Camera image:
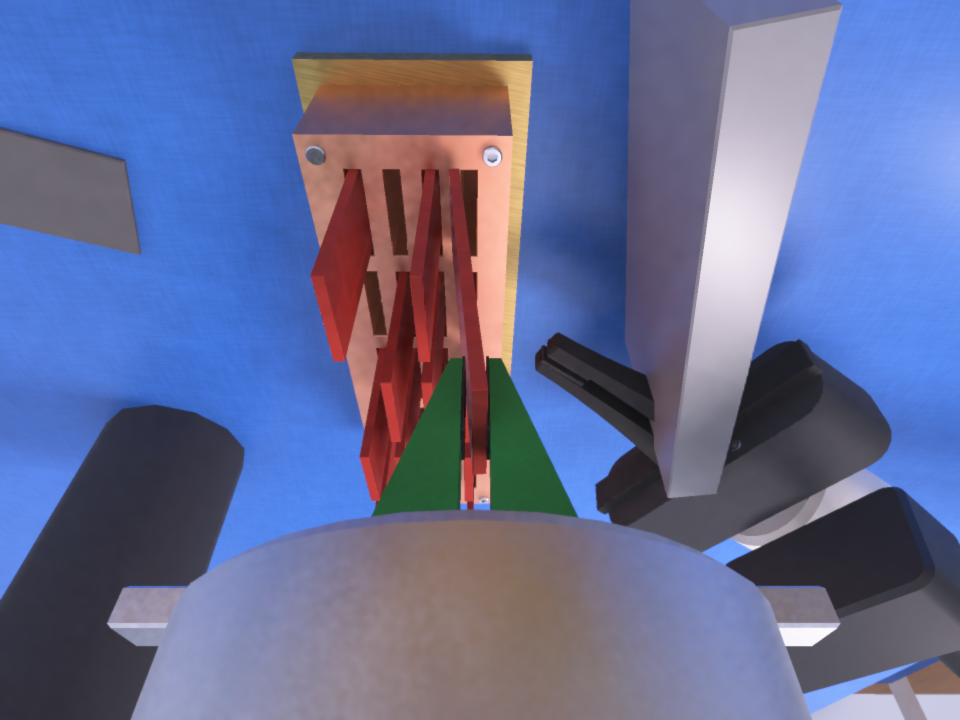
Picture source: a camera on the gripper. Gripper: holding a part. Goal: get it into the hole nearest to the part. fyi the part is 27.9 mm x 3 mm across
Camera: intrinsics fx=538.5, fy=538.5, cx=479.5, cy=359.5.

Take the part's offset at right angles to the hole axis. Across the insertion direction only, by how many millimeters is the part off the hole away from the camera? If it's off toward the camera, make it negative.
-3.2 mm
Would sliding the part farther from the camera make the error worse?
No
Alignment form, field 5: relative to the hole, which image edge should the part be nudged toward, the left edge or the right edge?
Right edge
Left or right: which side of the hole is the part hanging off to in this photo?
left
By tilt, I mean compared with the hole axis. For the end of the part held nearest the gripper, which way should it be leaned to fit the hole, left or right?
left
